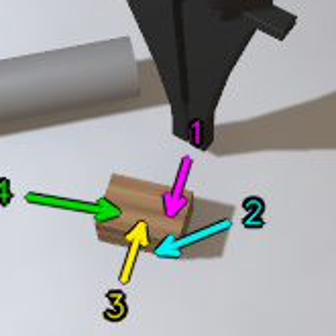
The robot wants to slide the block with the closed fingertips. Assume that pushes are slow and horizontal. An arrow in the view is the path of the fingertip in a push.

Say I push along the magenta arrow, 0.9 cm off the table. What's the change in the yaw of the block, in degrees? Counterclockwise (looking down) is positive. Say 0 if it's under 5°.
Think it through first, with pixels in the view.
The push goes from (187, 159) to (170, 213).
In the view, it goes mostly down.
The center of mass is at (145, 216).
The push's line passes right of the center of mass.
Pushing down, right of the center of mass, turns it clockwise.
Answer: -24
